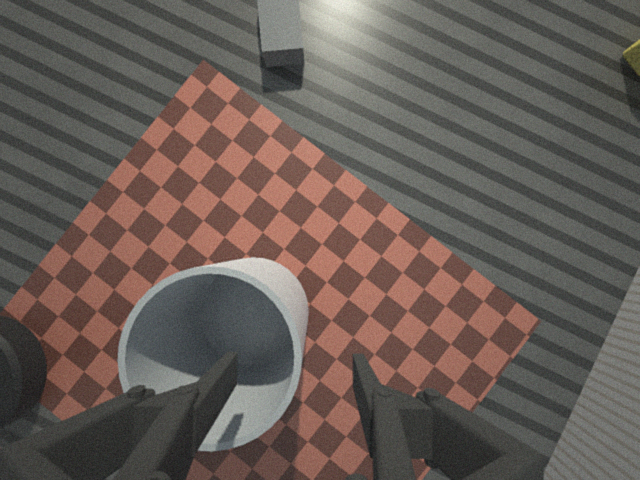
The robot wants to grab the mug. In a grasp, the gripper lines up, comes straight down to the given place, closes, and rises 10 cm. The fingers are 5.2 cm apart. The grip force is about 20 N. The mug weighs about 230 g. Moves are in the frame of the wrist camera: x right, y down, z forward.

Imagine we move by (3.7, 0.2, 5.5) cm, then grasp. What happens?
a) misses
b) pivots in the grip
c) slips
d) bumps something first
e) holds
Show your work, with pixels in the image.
Open fingertips: (320, 329) and (397, 330)
Their height above the table: 3.4 cm
Way in: a finger hits the mug at (300, 371).
Answer: d

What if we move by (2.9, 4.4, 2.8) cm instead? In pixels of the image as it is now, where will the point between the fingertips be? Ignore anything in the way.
(351, 420)

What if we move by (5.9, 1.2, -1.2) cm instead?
(436, 414)

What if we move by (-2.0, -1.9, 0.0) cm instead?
(250, 328)

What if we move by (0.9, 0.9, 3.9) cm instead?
(316, 350)
